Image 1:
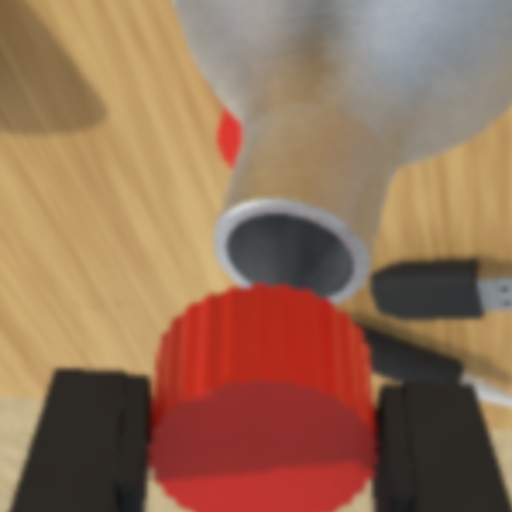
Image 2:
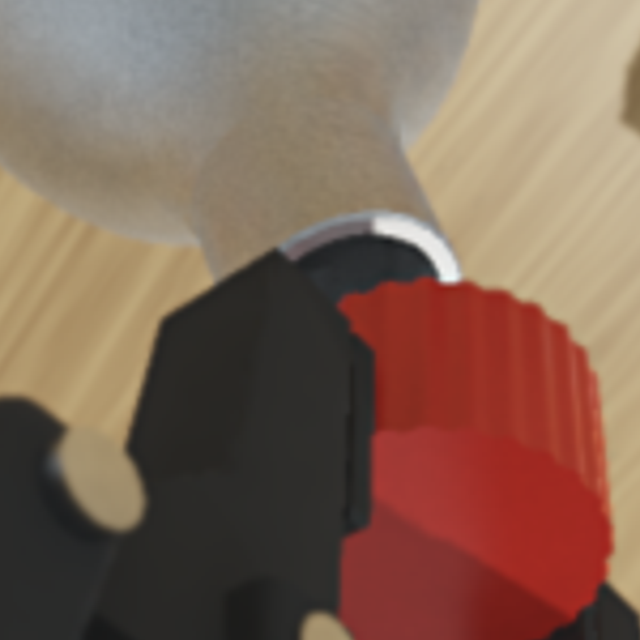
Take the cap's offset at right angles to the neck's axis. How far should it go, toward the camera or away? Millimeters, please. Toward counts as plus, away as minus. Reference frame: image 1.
+2.8 mm
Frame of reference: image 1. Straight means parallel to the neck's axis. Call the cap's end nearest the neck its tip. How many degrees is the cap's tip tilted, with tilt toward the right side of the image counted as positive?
-11°
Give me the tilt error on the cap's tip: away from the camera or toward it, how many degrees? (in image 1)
Away from the camera, 15°
